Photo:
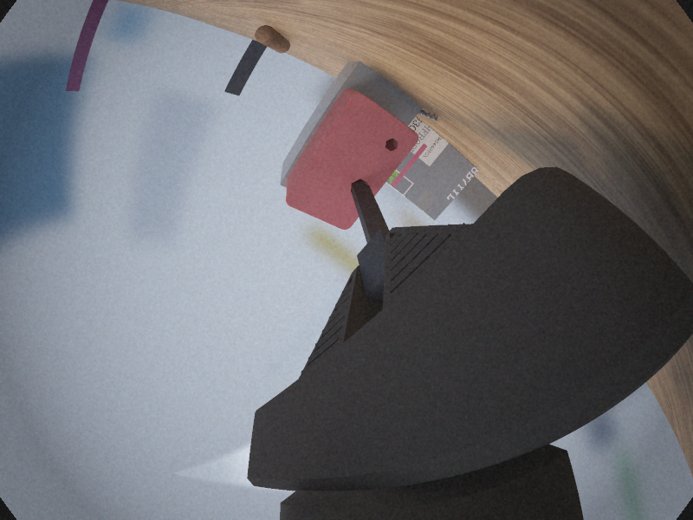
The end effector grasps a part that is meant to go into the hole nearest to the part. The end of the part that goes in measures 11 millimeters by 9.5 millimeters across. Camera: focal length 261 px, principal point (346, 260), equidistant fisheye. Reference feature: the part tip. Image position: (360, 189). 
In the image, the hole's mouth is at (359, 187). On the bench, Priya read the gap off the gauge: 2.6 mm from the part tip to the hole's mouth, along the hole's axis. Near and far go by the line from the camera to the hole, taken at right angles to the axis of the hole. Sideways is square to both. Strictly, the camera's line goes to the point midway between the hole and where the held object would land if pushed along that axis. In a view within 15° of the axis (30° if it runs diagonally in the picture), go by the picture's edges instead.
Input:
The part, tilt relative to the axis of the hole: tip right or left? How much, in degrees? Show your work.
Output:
Tip at (360, 189)
50 mm back along its center line: (381, 245)
If it were straight, that would be at (385, 244)
The difference has a component of 4.0 px left
At about 2.4 px/mm, that's 4.0 / 2.4 = 1.7 mm
Its tail end leans asin(1.7 / 50) = 2° that way, so its tip points right
Answer: Right, 2 degrees
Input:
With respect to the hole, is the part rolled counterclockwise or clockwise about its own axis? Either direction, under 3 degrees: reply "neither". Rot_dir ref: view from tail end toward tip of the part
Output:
neither
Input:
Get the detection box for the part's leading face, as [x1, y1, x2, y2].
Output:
[351, 181, 369, 197]
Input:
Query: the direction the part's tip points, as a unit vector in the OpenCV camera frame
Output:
[-0.13, -0.67, 0.73]
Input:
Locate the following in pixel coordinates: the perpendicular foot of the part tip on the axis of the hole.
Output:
(360, 189)
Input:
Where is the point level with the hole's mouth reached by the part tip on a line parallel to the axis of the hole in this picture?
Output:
(359, 187)
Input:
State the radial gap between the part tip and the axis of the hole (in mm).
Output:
0.0 mm
